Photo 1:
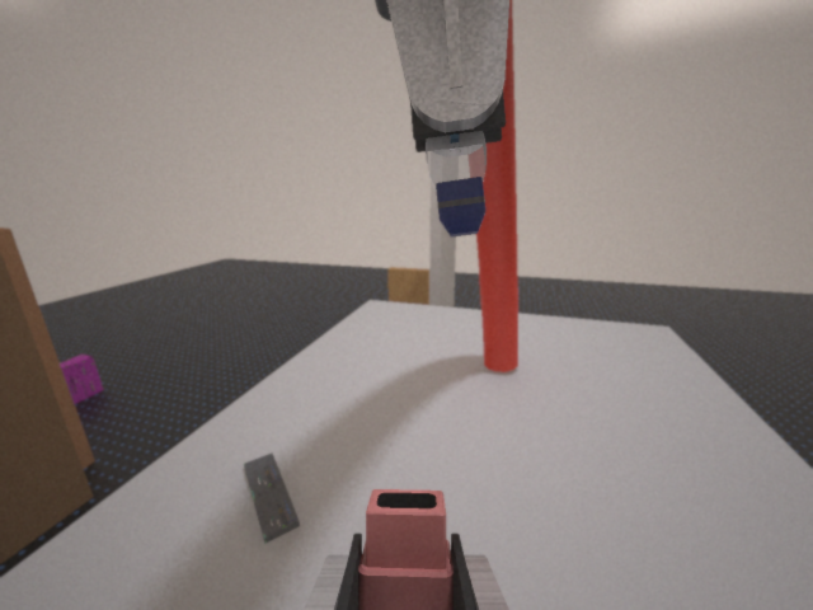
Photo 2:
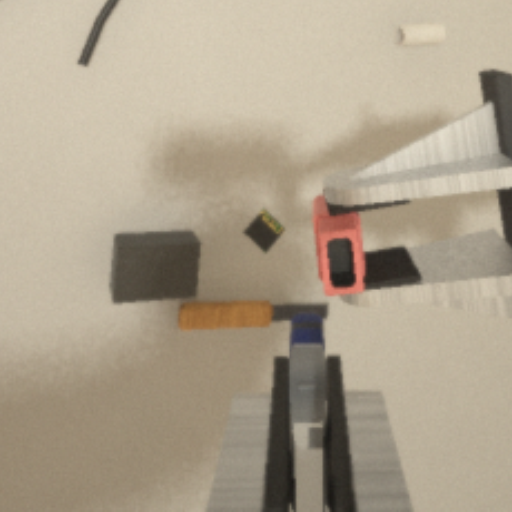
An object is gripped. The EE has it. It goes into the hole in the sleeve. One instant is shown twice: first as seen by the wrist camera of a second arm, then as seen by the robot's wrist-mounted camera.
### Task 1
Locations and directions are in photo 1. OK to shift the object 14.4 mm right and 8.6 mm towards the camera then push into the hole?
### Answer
Not yet. That move goes the wrong way. Swing the object's tail end 5.7° right, pivoting on its tip. Turn it 5.4° counterclockwise, as seen from its tail end. Shift the object 14.4 mm left and 8.6 mm towards the camera. Then guide it straight in.
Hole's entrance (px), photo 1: (406,500)
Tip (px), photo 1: (464,234)
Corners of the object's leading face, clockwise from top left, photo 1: (450,234), (478,230), (477,234), (450,237)
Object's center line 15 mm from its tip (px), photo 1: (458,178)
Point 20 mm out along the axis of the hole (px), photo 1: (406,413)
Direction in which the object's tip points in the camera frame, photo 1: [0.10, 0.99, -0.05]
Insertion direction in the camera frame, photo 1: [0.00, 1.00, -0.05]
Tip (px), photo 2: (306,332)
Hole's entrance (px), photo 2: (341,263)
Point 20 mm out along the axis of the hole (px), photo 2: (345,295)
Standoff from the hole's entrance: 65.0 mm
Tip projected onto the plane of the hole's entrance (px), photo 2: (308,213)
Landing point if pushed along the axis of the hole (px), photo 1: (465,485)
